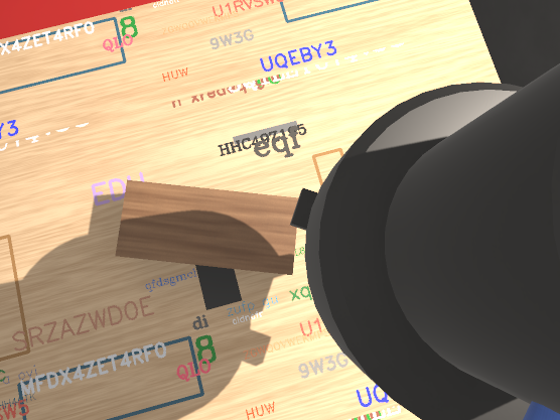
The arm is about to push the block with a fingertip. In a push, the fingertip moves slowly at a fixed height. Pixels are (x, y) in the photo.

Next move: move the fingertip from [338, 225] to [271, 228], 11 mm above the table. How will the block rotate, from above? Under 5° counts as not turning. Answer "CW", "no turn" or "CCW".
no turn
